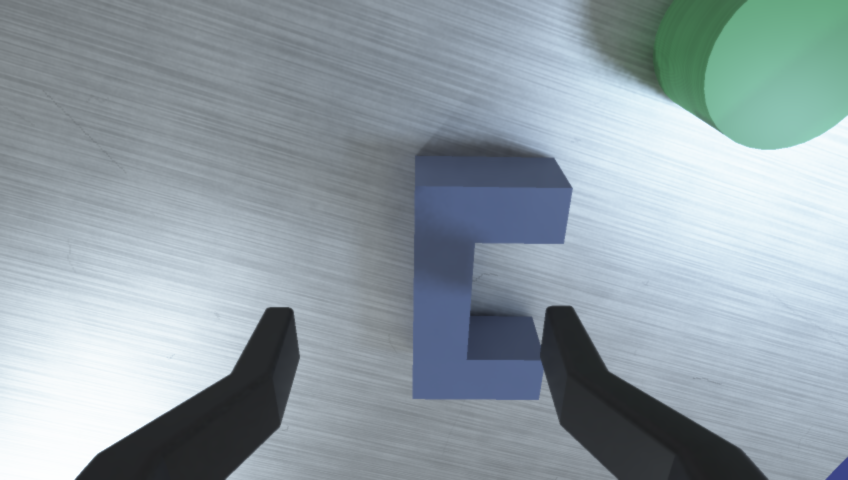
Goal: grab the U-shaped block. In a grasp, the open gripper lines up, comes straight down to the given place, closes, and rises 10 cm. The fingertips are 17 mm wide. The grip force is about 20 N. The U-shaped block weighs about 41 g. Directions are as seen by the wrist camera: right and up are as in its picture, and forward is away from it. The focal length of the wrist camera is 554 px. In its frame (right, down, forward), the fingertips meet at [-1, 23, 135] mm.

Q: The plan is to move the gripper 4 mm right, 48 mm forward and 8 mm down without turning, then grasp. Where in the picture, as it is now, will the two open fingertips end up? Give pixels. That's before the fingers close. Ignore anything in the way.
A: [342, 334] and [524, 333]

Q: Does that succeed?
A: No

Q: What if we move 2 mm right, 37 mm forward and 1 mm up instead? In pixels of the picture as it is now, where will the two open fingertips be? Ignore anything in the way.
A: [329, 311] and [522, 310]

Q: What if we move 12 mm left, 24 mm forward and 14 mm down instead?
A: [273, 368] and [482, 367]
